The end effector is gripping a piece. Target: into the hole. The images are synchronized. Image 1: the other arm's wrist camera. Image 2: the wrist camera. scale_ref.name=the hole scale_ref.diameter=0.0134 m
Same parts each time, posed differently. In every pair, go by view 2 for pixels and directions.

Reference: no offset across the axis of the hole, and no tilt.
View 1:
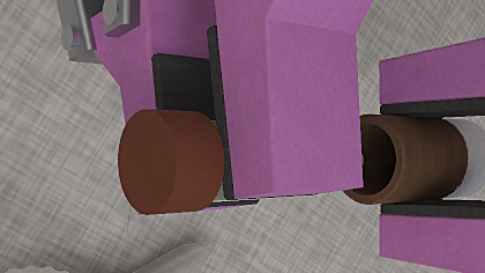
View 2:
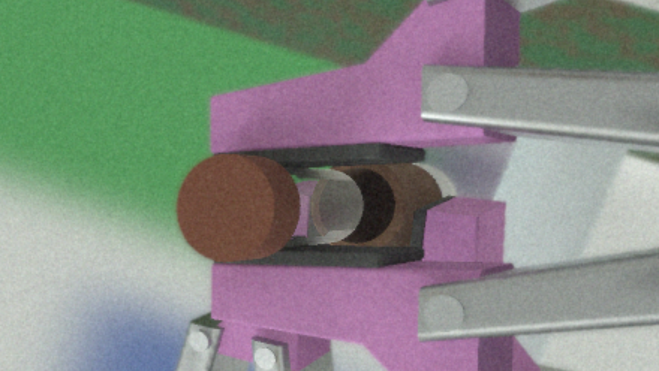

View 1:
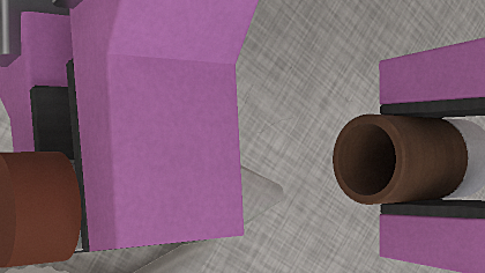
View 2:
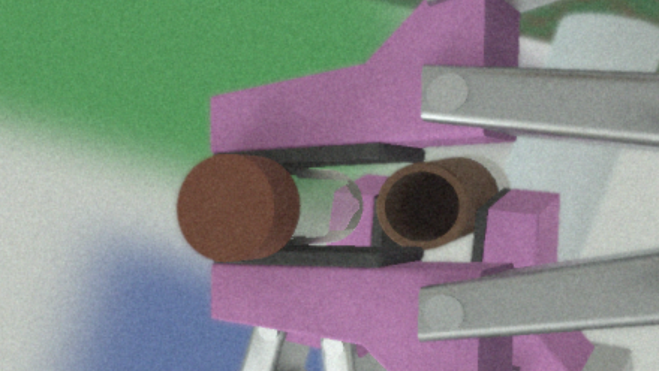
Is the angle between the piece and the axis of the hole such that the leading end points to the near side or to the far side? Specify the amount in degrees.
1° to the far side

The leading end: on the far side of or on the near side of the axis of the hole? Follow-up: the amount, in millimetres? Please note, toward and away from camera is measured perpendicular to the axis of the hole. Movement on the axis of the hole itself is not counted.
4.4 mm to the far side

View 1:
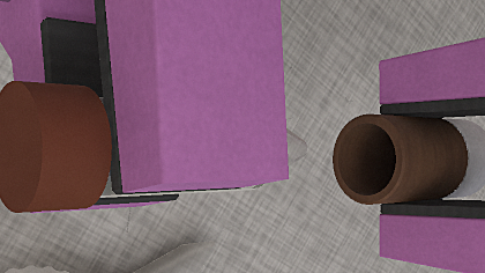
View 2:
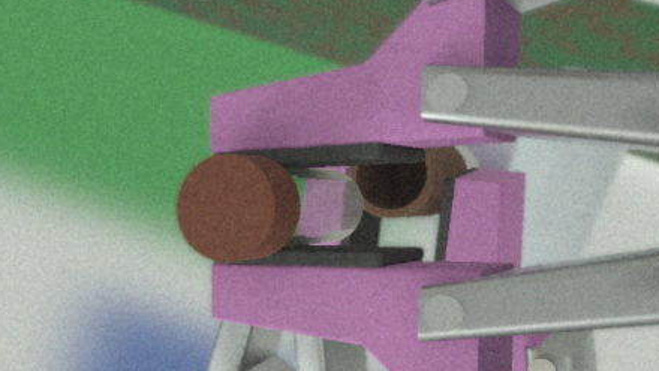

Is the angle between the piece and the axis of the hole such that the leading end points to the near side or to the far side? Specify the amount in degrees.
0°

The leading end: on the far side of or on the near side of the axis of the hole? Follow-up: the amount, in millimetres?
1.3 mm to the near side

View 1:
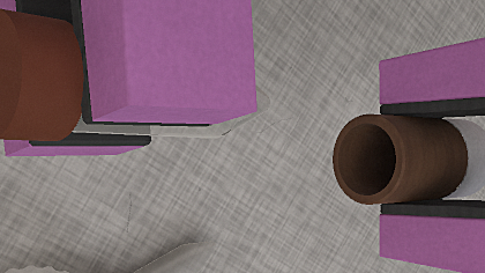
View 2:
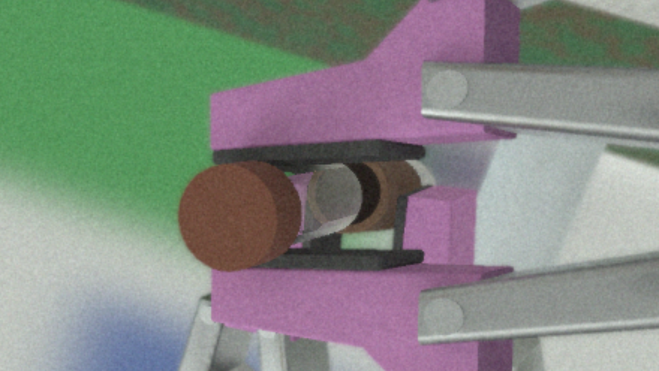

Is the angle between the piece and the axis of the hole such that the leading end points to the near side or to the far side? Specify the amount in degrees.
0°

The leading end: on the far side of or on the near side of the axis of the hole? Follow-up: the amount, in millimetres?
9.4 mm to the near side

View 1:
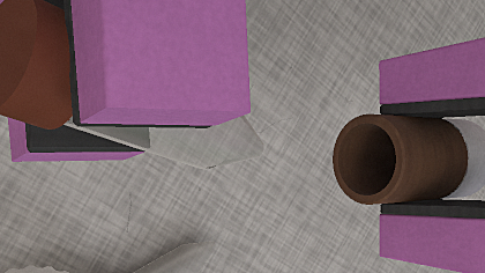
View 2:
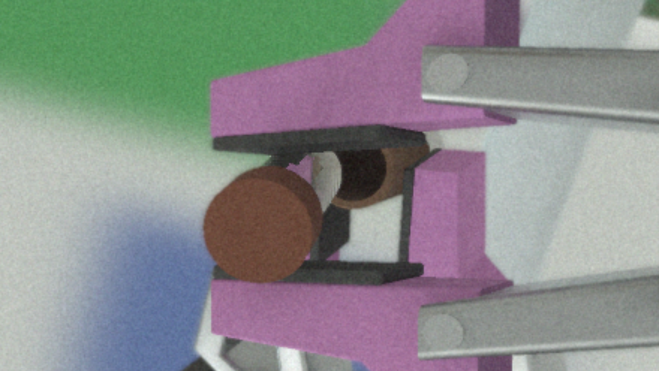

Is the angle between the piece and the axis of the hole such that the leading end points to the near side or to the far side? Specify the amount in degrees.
12° to the far side

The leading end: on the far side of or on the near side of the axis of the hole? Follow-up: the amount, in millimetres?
3.2 mm to the near side
